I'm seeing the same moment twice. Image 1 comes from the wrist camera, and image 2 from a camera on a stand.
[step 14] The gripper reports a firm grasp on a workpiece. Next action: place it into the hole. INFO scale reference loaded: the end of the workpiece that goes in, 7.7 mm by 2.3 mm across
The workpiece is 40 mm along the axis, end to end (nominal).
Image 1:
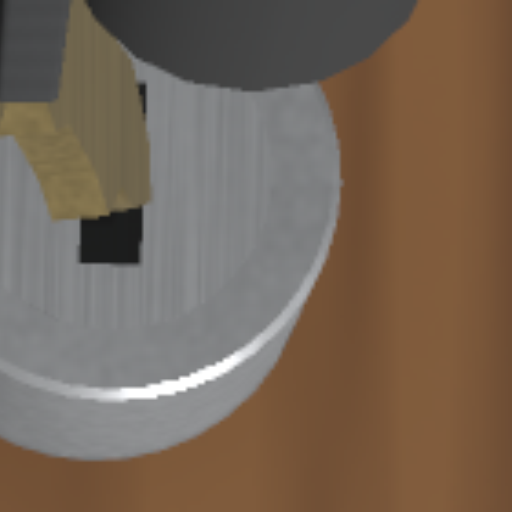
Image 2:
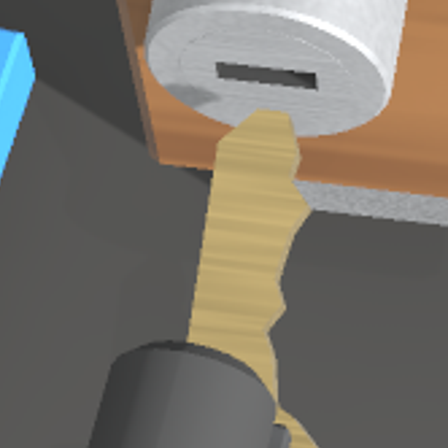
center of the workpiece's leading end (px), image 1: [123, 178]
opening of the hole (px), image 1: [112, 172]
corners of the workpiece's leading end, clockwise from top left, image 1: [96, 153], [150, 148], [150, 202], [96, 207]
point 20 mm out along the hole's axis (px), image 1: [147, 13]
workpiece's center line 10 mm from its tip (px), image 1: [60, 100]
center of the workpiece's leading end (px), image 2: [274, 113]
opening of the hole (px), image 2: [266, 75]
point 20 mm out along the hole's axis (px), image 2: [223, 300]
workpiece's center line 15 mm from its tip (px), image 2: [246, 301]
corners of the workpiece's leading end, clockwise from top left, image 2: [258, 108], [287, 112], [291, 118], [262, 114]
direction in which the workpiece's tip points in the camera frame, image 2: [0.14, -0.99, 0.08]
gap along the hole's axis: 0.34 cm
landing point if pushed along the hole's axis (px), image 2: [282, 75]
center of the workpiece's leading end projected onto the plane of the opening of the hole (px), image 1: [118, 201]

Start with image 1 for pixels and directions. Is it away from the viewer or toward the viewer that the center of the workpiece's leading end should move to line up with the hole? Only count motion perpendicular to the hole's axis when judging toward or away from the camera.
away

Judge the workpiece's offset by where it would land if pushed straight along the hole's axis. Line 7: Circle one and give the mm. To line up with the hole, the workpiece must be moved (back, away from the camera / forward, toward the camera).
Back, away from the camera, 1.2 mm

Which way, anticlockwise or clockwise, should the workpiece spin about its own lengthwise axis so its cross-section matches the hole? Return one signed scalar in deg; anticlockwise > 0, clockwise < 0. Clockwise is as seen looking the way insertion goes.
-2

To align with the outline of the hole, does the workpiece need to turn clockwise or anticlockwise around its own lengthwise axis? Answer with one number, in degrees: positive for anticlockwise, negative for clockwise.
-2

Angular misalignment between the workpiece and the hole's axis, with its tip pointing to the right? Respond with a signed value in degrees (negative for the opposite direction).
18

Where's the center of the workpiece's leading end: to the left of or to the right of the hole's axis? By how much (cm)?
right, 0.05 cm

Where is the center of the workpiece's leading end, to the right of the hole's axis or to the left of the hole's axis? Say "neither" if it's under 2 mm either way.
neither

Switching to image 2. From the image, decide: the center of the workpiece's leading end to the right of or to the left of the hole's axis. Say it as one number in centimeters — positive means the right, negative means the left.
0.12

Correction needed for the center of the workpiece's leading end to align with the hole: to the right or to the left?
left
